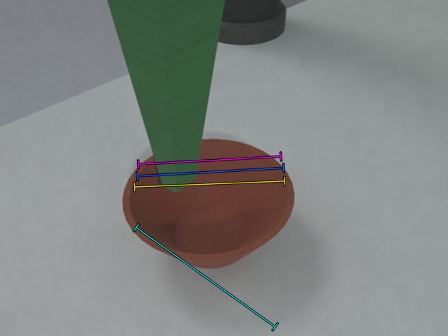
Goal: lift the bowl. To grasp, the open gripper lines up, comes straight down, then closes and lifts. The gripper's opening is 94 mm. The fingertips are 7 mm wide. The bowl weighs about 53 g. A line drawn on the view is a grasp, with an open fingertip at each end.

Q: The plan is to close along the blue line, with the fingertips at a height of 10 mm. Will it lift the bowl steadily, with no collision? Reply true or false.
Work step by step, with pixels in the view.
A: Open fingertips: [137, 176] and [283, 167]
Way in: clear.
The fingers overlap it by 25 mm from their tips.
They meet a corner or a slope.
That's too steep for friction to hold.
Answer: false
